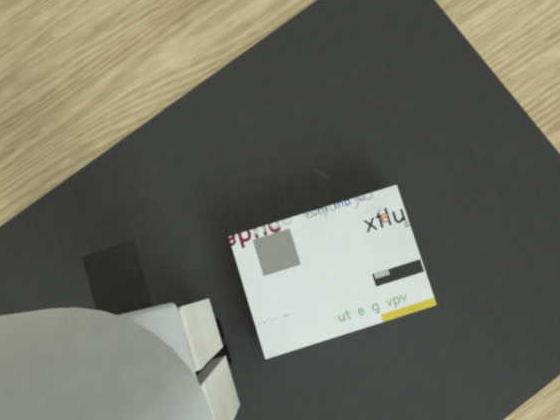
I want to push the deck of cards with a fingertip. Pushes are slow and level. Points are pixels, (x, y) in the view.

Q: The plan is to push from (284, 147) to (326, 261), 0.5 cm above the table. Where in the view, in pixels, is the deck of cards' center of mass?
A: (330, 270)

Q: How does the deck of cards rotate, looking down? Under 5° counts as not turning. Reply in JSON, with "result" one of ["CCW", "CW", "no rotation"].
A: {"result": "no rotation"}
